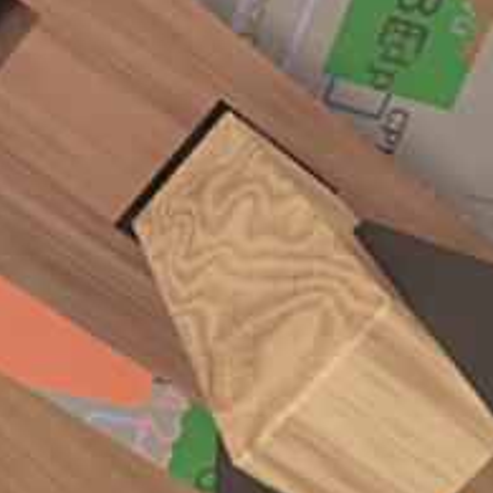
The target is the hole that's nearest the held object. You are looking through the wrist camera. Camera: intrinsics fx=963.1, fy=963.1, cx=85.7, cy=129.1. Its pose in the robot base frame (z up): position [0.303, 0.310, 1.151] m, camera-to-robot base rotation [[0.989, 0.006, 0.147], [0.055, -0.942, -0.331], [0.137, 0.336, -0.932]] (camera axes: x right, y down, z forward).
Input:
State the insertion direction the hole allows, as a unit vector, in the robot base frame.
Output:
[0.00, 0.00, -1.00]

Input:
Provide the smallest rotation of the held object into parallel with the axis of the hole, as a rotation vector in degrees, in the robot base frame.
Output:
[0, 0, 0]

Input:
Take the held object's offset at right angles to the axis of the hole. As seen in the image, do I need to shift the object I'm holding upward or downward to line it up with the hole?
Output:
downward

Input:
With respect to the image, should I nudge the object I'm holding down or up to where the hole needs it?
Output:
down

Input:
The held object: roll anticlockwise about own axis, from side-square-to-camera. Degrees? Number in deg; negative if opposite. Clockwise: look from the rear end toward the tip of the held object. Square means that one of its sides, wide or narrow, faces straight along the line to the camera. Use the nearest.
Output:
+17
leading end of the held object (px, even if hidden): (232, 206)
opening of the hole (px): (226, 208)
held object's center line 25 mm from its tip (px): (267, 257)
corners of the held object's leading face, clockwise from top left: (227, 114), (327, 191), (237, 291), (136, 220)
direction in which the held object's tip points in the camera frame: [-0.13, -0.33, 0.93]
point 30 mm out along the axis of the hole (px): (268, 271)
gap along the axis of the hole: 2.8 mm
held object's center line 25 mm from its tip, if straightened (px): (267, 258)
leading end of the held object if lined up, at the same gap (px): (230, 213)
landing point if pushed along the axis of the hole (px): (229, 200)
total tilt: 0°
